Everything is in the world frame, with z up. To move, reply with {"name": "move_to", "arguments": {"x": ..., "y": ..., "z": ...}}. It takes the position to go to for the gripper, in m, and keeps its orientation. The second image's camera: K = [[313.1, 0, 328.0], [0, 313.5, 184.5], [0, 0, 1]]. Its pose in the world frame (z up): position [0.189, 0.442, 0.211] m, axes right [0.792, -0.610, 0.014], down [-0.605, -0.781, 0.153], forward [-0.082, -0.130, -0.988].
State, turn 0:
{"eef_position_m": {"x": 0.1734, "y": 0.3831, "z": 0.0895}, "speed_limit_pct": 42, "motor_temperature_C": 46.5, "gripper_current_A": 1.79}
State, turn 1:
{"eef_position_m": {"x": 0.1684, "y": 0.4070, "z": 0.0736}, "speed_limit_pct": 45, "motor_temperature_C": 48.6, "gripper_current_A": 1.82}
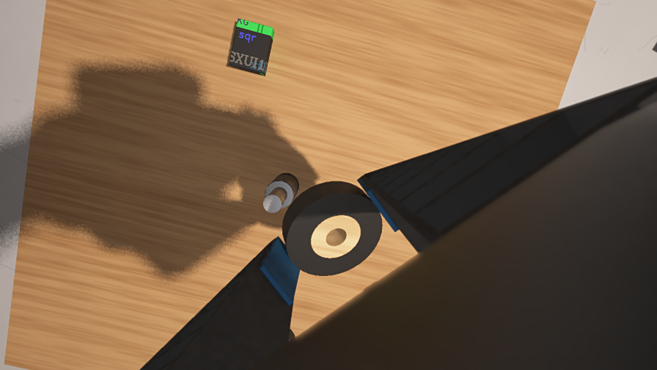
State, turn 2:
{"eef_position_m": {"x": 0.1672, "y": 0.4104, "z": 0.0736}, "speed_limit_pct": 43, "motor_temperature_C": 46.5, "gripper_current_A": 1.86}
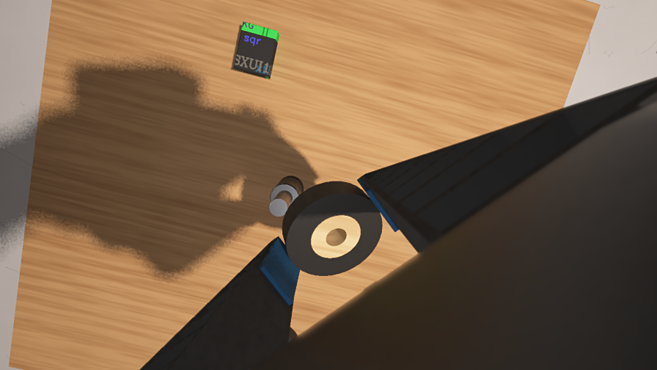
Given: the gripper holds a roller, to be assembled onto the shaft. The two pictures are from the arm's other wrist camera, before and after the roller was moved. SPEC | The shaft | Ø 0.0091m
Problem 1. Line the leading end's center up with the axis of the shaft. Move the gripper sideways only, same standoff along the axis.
{"name": "move_to", "arguments": {"x": 0.1505, "y": 0.4290, "z": 0.0736}}
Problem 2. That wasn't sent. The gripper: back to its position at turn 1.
{"name": "move_to", "arguments": {"x": 0.1684, "y": 0.4070, "z": 0.0736}}
